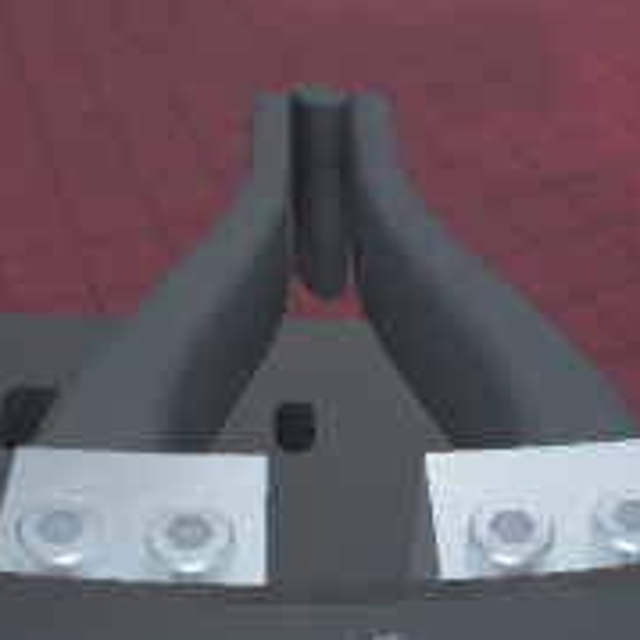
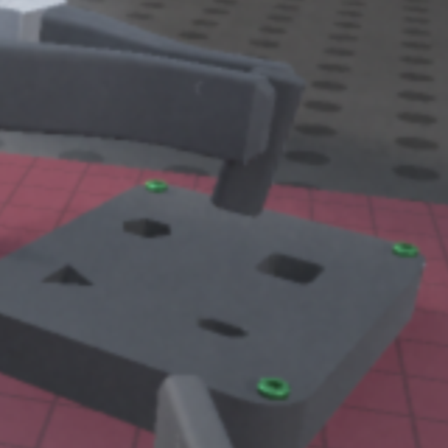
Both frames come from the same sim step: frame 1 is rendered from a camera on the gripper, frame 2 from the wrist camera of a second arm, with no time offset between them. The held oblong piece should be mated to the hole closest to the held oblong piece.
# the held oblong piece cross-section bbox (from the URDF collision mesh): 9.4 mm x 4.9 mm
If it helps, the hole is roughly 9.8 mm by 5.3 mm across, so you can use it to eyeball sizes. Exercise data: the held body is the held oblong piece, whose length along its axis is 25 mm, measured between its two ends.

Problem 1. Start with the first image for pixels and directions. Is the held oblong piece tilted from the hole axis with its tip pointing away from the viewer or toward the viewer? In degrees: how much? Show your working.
Tip at (320, 283)
20 mm back along its center line: (318, 131)
If it were straight, that would be at (324, 142)
The difference has a component of 12.7 px away from the viewer
At about 4.43 px/mm, that's 12.7 / 4.43 = 2.9 mm
Its back end leans asin(2.9 / 20) = 8° that way, so its tip points toward the viewer
=> toward, 8 degrees

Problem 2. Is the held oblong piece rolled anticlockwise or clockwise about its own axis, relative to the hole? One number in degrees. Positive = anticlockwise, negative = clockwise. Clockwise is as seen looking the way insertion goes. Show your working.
Across its tip, its midline runs from (305, 286) to (335, 279)
Matched to the hole, that would run from (304, 283) to (336, 282)
So it's rolled about 22° anticlockwise
=> 22

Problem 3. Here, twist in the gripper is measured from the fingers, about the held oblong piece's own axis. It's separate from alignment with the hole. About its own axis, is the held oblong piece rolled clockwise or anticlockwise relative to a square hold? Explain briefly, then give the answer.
Across its tip, its midline runs from (305, 286) to (335, 279)
Square in the fingers, that would run from (304, 283) to (336, 282)
So it's rolled about 22° anticlockwise
=> anticlockwise
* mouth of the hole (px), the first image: (294, 425)
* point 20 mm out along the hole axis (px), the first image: (295, 315)
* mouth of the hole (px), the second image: (221, 326)
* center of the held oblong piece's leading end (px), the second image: (235, 208)
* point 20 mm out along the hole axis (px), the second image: (237, 230)
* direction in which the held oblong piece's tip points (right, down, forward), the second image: [-0.17, 0.84, 0.52]
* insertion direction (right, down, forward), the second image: [-0.03, 0.88, 0.47]
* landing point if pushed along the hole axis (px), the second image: (214, 332)
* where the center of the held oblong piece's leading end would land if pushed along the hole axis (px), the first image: (316, 425)
